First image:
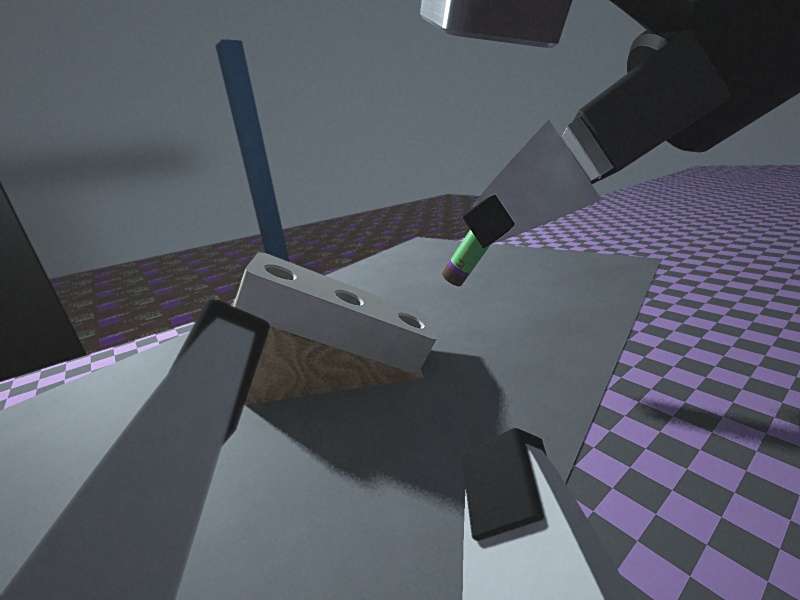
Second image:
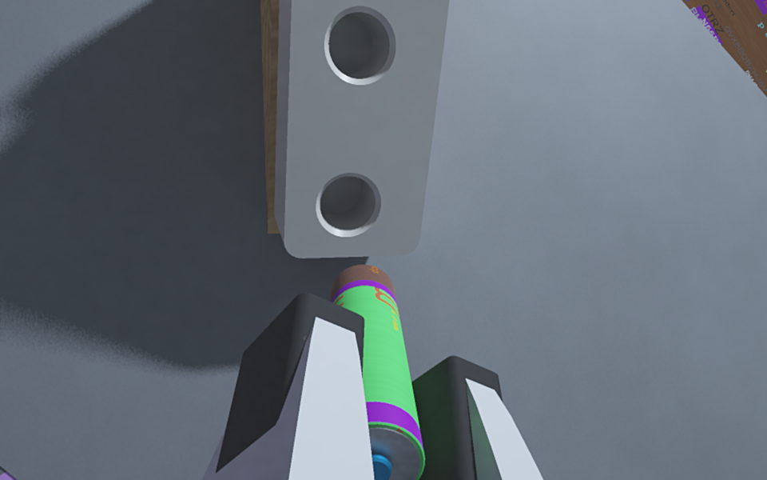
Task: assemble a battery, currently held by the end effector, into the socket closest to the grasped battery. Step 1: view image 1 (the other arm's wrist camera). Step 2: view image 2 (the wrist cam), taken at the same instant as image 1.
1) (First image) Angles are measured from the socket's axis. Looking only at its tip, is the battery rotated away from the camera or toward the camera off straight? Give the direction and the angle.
Away from the camera, 12°
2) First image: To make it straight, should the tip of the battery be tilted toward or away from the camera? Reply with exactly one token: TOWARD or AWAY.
TOWARD
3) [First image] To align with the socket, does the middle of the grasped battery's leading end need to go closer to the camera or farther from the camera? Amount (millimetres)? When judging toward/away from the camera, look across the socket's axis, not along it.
Farther, 1.0 mm
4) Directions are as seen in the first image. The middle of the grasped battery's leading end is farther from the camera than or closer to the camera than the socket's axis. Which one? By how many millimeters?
Closer, 1.0 mm
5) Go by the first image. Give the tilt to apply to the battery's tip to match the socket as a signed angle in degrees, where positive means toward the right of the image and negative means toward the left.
+6°
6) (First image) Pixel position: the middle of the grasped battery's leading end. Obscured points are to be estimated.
(451,279)
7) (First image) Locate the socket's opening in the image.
(411,320)
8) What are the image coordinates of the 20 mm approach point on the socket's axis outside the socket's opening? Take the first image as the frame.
(424,293)
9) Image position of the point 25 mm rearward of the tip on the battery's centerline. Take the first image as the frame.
(474,245)
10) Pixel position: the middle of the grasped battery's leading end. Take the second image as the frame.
(362,292)
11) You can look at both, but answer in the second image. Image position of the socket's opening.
(349,205)
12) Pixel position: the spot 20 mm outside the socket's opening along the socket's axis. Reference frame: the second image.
(368,229)
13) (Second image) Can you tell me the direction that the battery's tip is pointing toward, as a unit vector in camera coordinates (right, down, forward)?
[-0.07, -0.37, 0.93]
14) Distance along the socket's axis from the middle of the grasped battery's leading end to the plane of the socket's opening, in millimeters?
35.4 mm
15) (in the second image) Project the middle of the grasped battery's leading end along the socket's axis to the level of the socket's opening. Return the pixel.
(330,237)
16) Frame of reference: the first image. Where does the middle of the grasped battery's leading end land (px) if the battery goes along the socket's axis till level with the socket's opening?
(425,328)
